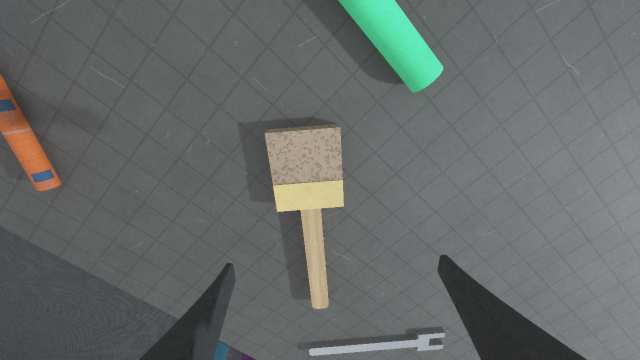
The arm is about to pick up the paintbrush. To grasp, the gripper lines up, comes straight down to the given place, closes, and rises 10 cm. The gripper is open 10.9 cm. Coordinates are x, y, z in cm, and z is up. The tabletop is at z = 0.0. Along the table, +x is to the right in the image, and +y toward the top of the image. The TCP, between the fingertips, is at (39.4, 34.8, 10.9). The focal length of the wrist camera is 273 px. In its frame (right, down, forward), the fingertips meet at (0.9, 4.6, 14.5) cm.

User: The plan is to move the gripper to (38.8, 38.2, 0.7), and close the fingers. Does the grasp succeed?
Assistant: Yes

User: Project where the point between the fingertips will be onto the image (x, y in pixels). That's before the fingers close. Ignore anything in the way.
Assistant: (319, 146)

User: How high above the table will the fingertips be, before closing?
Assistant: 0.7 cm
